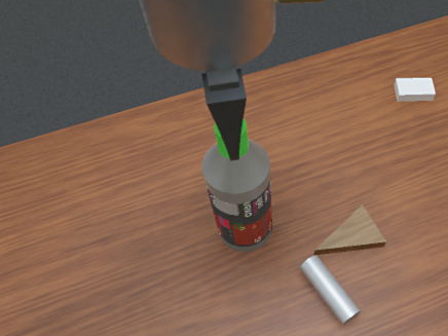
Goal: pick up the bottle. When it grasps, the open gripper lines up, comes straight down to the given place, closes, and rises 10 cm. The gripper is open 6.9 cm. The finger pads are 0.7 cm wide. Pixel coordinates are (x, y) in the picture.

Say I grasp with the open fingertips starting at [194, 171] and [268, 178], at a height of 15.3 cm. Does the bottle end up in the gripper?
No
